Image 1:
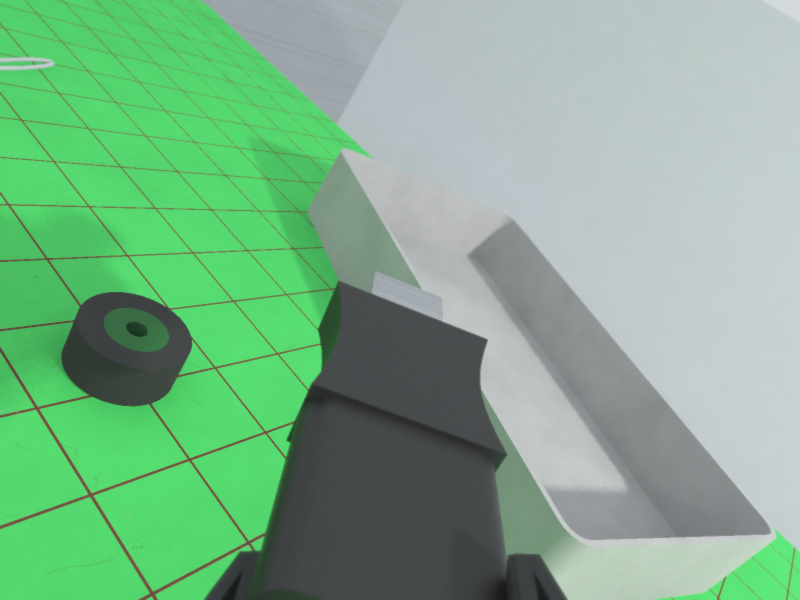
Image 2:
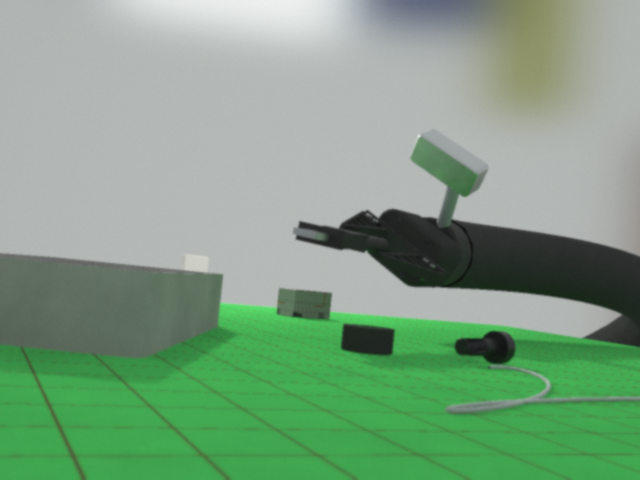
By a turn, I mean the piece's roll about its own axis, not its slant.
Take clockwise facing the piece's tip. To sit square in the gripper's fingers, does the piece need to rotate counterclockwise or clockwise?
clockwise
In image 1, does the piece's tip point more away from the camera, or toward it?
away
